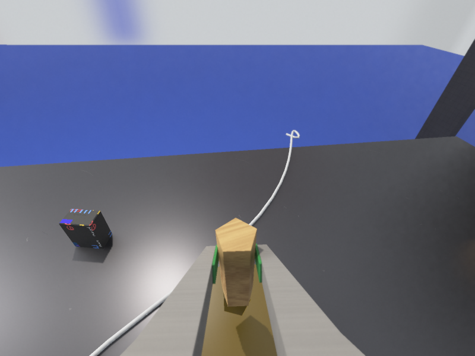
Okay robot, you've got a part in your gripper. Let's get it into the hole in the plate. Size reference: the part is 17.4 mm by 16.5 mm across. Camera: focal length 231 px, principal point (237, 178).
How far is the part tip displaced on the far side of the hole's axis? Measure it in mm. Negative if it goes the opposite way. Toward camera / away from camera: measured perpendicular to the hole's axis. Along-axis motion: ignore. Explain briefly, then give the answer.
Tip at (237, 291), hole at (236, 300)
Gap along the axis ≈ 24.3 mm
Pushed straight in, it lands at (236, 309)
Its miss has a component of 8.8 px to the near side
Scale that way ≈ 1.69 px/mm
Offset = 8.8 / 1.69 = 5.2 mm
Final answer: -5.2

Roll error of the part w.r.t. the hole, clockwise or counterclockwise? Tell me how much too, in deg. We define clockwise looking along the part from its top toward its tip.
15 degrees counterclockwise
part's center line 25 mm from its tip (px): (237, 268)
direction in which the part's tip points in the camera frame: [0.01, 0.77, 0.64]
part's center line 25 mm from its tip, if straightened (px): (239, 268)
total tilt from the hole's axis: 2 degrees
